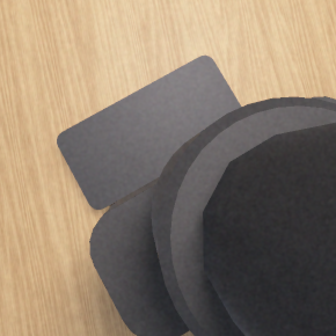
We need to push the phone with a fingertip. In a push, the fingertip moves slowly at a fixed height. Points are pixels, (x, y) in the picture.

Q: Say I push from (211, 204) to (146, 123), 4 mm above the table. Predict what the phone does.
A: It slides along with almost no turn.
